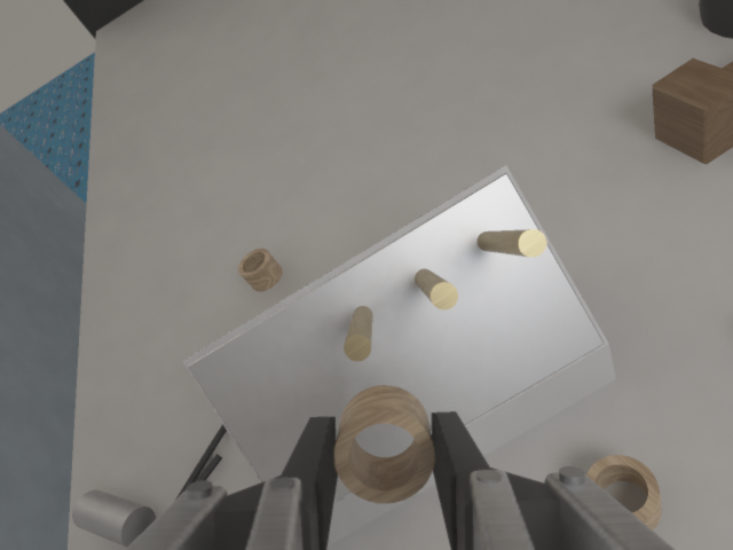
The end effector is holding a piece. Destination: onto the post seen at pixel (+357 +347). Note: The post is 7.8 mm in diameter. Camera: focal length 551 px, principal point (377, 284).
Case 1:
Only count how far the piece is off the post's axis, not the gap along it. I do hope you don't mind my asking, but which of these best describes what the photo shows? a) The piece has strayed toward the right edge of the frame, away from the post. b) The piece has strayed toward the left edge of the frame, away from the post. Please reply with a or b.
a

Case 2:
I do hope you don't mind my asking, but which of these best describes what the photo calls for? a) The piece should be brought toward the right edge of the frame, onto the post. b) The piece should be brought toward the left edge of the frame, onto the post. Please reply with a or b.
b

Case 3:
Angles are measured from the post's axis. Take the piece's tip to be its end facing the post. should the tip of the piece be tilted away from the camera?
yes

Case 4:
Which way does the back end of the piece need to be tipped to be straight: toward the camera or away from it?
The back end needs to be tipped toward the camera.

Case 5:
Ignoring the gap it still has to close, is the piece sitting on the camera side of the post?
No

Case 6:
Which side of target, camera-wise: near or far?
Far.

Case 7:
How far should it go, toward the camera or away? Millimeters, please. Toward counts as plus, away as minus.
+21.8 mm
